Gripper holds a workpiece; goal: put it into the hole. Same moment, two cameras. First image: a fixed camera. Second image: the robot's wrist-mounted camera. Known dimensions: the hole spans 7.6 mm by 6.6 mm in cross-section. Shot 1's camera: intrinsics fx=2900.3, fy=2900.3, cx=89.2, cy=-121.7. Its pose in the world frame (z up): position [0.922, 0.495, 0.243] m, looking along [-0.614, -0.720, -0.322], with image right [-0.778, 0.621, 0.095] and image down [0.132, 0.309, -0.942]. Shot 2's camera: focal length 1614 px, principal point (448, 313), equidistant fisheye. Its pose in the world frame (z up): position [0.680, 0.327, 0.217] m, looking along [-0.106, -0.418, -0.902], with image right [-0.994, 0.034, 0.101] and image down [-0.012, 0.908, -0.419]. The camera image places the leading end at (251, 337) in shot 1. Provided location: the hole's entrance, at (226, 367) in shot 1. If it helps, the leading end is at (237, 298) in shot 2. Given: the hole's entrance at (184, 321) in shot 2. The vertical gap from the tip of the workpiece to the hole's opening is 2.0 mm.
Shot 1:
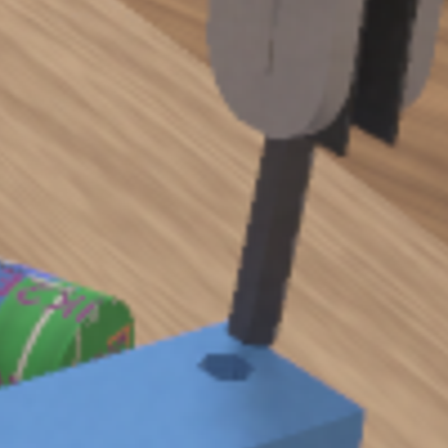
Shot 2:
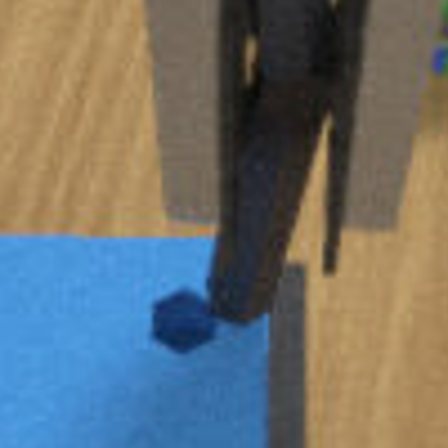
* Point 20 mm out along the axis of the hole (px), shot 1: (243, 225)
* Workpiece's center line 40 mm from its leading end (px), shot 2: (293, 74)
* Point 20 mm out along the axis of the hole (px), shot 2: (173, 229)
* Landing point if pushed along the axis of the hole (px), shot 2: (238, 307)
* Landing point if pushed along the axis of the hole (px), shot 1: (249, 351)

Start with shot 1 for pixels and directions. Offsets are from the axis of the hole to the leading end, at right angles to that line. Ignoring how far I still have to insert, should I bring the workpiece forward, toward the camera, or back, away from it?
I should bring it forward.

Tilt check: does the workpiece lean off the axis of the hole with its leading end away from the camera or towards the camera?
Towards

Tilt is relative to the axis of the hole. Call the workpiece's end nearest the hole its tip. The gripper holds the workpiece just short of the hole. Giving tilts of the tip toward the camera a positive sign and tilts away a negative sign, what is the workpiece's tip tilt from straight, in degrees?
+6°

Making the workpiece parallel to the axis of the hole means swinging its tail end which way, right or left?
Left

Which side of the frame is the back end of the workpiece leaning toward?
Right

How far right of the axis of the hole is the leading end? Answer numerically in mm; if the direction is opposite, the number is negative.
2.7

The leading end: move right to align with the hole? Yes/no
No
